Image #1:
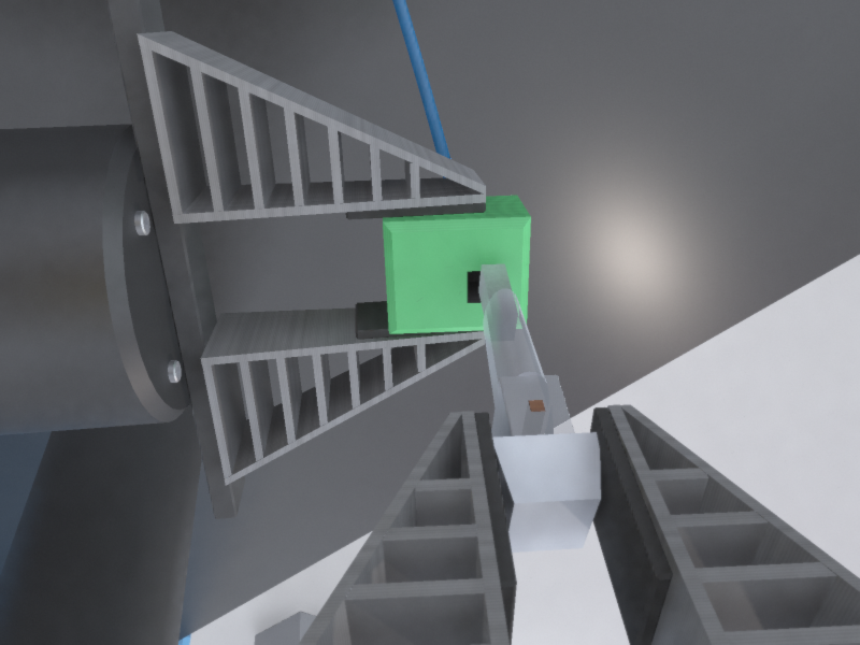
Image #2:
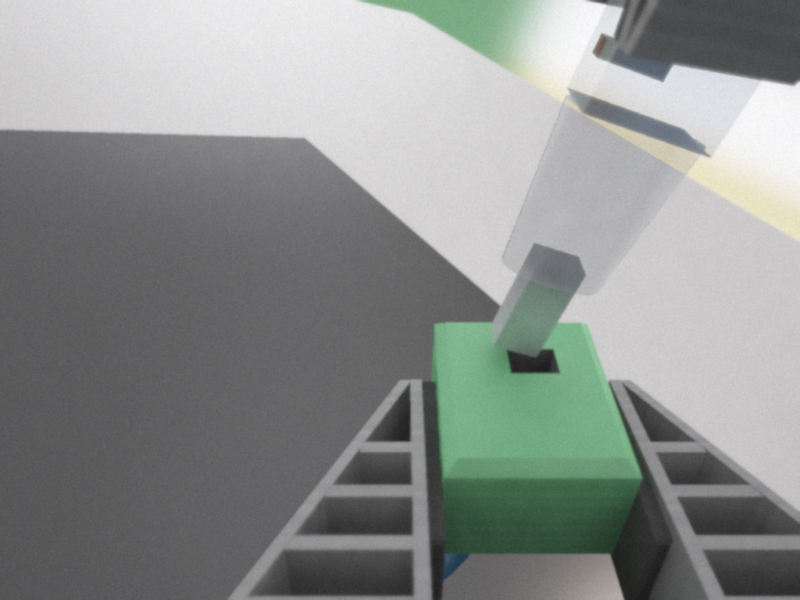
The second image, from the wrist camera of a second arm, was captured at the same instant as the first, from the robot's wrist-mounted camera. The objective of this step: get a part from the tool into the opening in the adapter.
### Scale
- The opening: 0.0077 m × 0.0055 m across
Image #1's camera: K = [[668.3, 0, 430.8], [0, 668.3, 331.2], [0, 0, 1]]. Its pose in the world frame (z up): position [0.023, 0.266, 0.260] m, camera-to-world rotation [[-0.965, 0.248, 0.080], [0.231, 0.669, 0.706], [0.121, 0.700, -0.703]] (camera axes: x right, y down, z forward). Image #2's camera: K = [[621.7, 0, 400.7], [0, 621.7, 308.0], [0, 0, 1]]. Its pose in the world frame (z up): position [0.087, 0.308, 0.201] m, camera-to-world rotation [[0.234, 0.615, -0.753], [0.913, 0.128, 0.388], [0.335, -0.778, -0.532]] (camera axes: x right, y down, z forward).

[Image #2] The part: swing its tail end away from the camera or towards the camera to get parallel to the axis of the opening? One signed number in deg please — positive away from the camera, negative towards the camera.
-7
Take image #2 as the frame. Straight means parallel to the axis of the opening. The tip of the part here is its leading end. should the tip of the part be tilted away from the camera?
yes
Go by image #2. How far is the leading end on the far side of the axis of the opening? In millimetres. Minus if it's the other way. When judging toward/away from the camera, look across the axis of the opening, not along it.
+2
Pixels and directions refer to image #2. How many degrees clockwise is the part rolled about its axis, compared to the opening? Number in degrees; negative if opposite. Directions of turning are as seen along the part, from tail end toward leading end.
+2
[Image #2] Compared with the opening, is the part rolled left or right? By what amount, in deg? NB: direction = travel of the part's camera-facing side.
2 degrees left
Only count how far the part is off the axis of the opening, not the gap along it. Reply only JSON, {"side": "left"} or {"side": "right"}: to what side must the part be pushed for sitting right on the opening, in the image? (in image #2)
{"side": "right"}
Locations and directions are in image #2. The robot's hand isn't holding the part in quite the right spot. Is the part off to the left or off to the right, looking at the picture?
It's off to the left.
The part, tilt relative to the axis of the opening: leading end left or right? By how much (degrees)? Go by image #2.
17 degrees left
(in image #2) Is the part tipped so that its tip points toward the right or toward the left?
Its tip points toward the left.
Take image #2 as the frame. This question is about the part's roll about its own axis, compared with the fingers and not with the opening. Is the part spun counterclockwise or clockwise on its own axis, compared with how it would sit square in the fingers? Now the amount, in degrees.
2 degrees clockwise
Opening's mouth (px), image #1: [479, 287]
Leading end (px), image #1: [491, 276]
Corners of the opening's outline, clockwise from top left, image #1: [467, 271], [492, 270], [491, 302], [467, 303]
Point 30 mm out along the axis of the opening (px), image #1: [496, 347]
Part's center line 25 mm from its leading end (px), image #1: [510, 358]
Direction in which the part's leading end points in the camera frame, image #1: [-0.08, -0.68, 0.72]
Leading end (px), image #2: [512, 341]
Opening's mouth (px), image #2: [532, 360]
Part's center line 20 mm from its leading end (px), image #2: [571, 238]
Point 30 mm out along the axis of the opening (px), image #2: [563, 191]
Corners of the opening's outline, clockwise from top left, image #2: [506, 348], [553, 348], [560, 373], [510, 373]
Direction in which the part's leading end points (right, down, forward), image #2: [-0.31, 0.76, 0.57]
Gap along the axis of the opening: 2 mm
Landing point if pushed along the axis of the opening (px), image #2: [511, 350]
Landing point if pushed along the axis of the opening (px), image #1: [490, 273]
